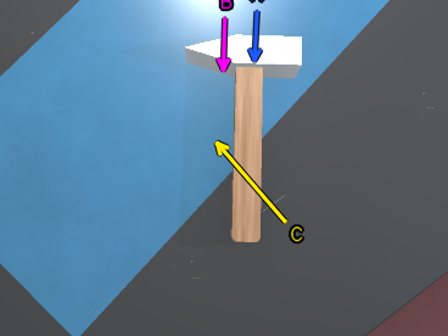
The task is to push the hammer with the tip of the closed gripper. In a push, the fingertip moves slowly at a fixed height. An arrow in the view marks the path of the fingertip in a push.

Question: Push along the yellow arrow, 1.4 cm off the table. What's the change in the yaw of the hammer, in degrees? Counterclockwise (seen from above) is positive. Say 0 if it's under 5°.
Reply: -29
